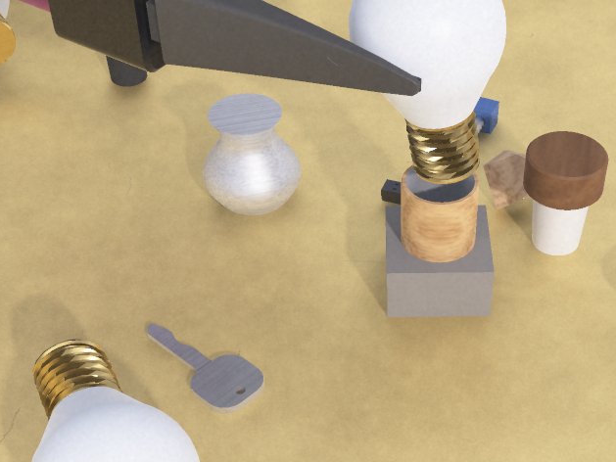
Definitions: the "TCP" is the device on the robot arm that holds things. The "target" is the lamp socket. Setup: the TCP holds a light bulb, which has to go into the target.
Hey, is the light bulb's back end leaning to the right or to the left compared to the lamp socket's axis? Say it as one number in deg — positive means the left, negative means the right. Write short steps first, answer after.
Leading end at [447, 164]
50 mm back along its center line: [430, 48]
If it were straight, that would be at [452, 44]
The difference has a component of 21.6 px to the left
At about 2.92 px/mm, that's 21.6 / 2.92 = 7.4 mm
Its back end leans asin(7.4 / 50) = 9° that way, so its leading end points to the right
Answer: 9
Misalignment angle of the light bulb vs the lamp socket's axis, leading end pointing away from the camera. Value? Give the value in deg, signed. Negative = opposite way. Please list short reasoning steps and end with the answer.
Leading end at [447, 164]
50 mm back along its center line: [430, 48]
If it were straight, that would be at [452, 44]
The difference has a component of 3.3 px nearer to the camera
At about 1.52 px/mm, that's 3.3 / 1.52 = 2.2 mm
Its back end leans asin(2.2 / 50) = 3° that way, so its leading end points further from the camera
Answer: 3
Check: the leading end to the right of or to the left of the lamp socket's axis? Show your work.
Leading end at [447, 164], lamp socket at [440, 180]
Gap along the axis ≈ 12.1 mm
Pushed straight in, it lands at [446, 189]
Its miss has a component of 6.1 px to the right
Scale that way ≈ 2.58 px/mm
Offset = 6.1 / 2.58 = 2.4 mm
Answer: Right
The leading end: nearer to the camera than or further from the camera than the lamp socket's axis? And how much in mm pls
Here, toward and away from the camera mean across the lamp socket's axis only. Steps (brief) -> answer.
Leading end at [447, 164], lamp socket at [440, 180]
Gap along the axis ≈ 12.1 mm
Pushed straight in, it lands at [446, 189]
Its miss has a component of 8.7 px nearer to the camera
Scale that way ≈ 1.58 px/mm
Offset = 8.7 / 1.58 = 5.5 mm
Answer: 5.5 mm nearer
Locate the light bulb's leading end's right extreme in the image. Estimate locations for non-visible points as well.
[478, 161]
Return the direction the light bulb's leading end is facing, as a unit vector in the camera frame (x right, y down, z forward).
[0.11, 0.66, 0.74]
